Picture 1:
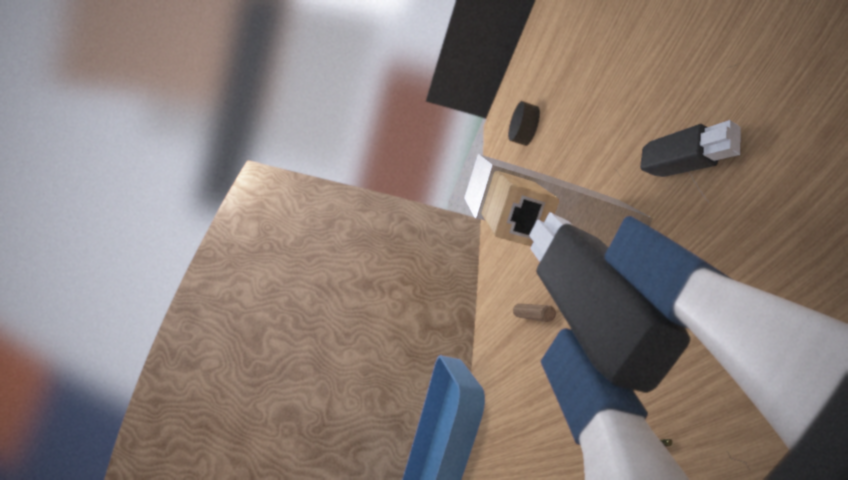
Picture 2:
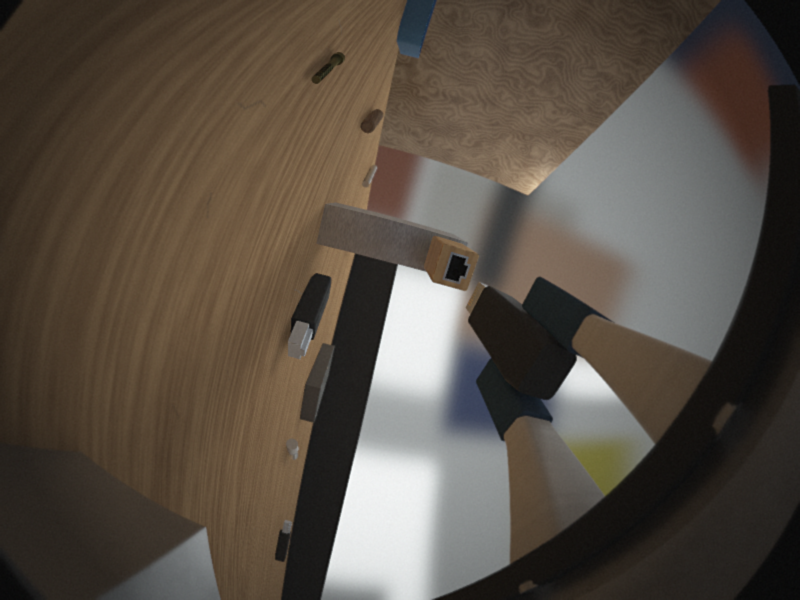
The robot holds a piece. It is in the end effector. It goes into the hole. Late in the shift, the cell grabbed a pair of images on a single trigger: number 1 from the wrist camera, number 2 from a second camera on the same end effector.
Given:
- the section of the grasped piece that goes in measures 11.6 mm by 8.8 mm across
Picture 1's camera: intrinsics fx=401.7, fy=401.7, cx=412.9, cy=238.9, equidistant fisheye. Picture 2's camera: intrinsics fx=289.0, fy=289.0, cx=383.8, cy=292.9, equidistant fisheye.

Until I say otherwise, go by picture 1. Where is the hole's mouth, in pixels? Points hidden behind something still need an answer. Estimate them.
(527, 217)
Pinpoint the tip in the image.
(549, 234)
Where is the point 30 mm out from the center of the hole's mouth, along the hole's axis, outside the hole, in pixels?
(554, 246)
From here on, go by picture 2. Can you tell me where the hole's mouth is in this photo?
(455, 268)
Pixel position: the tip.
(478, 297)
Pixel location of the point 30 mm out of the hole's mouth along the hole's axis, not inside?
(473, 287)
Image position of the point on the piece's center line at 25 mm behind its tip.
(501, 321)
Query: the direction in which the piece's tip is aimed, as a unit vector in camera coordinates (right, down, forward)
[0.02, -0.28, 0.96]
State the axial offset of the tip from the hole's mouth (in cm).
3.10
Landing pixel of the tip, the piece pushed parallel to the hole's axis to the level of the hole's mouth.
(459, 276)
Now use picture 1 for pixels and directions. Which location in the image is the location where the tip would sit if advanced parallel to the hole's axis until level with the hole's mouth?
(521, 206)
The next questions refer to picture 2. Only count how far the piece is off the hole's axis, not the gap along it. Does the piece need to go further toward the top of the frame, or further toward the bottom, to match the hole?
Further toward the top
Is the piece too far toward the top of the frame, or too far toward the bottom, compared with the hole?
Too far toward the bottom
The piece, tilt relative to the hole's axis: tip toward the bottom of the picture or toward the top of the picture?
down
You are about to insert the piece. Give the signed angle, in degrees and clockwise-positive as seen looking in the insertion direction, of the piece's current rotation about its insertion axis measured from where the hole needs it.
+8°
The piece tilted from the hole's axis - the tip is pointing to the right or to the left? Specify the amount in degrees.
1° right
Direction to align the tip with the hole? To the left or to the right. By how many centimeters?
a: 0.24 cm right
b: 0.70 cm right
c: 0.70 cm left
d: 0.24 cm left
d
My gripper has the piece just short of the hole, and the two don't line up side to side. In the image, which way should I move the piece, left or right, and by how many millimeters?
Left, 2.4 mm
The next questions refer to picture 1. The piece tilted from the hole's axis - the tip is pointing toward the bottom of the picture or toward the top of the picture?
up
